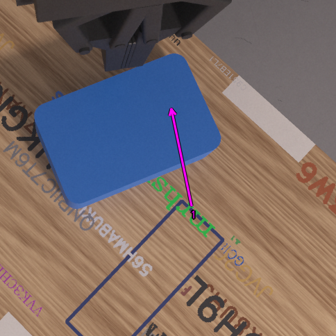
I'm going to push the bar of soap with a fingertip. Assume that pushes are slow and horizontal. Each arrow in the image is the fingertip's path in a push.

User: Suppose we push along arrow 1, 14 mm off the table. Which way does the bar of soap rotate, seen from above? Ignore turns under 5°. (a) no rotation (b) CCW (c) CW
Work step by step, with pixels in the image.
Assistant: The push goes from [191, 205] to [171, 109].
In the image, it goes mostly up.
The center of mass is at [124, 132].
The push's line passes right of the center of mass.
Pushing up, right of the center of mass, turns it counterclockwise.
Answer: b
